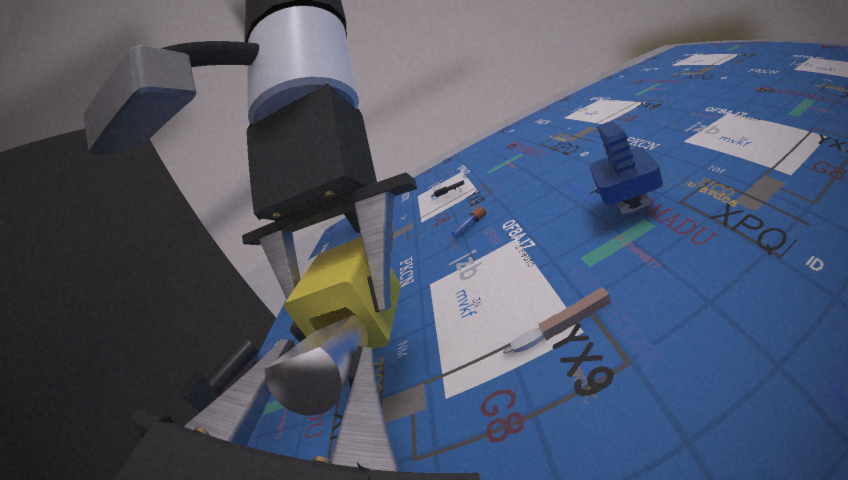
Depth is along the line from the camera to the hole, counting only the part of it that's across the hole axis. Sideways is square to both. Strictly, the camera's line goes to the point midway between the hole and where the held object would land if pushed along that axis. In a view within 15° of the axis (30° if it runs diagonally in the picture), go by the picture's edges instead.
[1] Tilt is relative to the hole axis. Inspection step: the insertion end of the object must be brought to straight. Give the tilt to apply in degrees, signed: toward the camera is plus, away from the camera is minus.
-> 27°
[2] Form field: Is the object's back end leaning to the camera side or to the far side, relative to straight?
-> The back end leans 27° to the camera side.
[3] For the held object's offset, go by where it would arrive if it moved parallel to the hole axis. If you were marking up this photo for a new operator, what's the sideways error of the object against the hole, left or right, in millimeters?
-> Right, 4.7 mm
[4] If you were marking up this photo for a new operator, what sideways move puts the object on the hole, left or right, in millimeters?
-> Left, 4.7 mm
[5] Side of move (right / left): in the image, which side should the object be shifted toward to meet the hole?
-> Left
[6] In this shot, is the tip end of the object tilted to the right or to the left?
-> It's tilted to the right.
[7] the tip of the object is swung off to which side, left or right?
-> right
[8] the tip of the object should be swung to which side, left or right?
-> left
